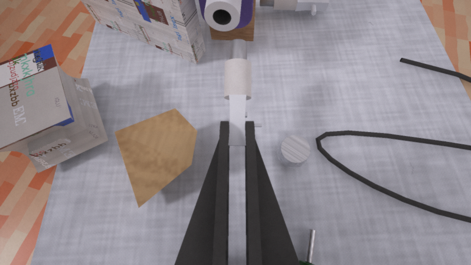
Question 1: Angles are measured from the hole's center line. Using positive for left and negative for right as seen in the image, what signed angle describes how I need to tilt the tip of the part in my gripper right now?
-5°

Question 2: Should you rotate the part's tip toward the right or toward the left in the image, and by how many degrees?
Toward the right, 5°

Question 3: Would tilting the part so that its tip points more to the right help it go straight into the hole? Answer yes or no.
yes

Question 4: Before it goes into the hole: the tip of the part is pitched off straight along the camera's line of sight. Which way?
Toward the lens

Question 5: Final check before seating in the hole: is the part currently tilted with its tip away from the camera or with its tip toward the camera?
It is tilted with its tip 17° toward the camera.

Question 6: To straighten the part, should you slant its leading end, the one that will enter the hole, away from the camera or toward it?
away

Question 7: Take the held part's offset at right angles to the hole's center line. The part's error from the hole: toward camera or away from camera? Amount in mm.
Away from camera, 6.0 mm.

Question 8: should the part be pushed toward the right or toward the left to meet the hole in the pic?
toward the left

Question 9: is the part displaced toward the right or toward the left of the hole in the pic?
toward the right
